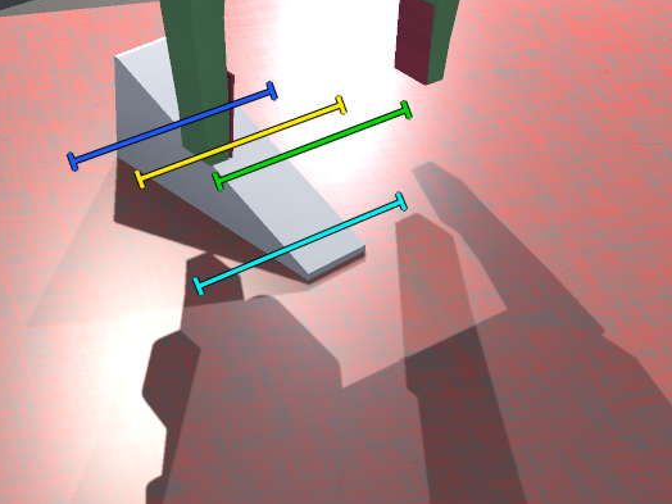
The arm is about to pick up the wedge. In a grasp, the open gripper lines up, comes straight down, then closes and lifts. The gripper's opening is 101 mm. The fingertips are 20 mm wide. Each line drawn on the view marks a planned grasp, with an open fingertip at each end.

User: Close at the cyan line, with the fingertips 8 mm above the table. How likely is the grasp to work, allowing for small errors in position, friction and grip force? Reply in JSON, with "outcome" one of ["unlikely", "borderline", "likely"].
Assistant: {"outcome": "likely"}
